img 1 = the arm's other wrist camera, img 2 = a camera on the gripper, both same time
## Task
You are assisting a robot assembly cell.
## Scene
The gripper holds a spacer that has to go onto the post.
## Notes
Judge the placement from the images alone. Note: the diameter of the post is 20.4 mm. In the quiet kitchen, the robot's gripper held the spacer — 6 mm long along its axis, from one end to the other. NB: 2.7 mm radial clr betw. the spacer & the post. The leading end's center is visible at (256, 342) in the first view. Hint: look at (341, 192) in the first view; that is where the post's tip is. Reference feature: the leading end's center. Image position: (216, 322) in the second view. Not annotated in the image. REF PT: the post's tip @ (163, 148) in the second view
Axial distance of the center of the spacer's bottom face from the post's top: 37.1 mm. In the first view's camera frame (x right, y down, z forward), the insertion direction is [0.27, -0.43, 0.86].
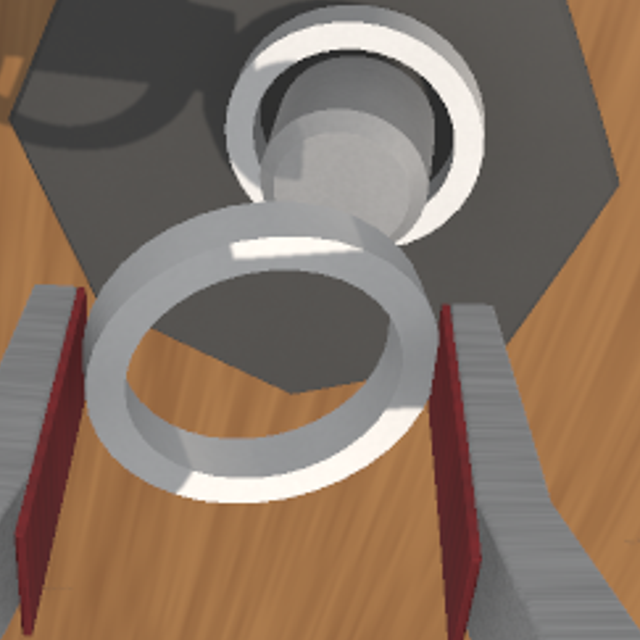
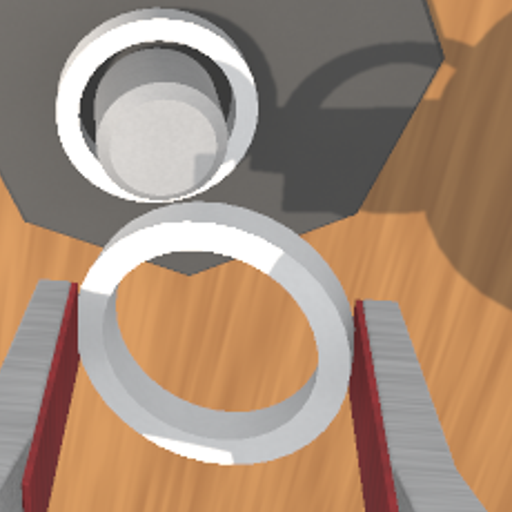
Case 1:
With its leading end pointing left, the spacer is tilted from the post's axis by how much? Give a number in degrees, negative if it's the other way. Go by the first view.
19
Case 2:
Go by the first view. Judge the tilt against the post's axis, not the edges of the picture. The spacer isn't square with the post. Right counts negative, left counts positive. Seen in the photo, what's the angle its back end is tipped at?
-19°
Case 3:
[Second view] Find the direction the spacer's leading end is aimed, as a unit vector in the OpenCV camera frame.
[0.32, -0.35, 0.88]
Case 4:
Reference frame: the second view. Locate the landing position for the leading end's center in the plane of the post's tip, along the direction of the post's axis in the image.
(187, 179)
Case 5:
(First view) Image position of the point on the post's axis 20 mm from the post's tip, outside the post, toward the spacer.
(317, 289)
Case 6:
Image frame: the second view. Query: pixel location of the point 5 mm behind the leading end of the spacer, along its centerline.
(207, 345)
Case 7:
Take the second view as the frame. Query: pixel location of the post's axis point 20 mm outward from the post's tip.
(174, 214)
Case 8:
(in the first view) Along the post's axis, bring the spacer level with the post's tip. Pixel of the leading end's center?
(312, 150)
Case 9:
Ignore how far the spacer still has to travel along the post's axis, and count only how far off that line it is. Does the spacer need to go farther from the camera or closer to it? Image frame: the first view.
Farther from the camera, by 4.7 mm.
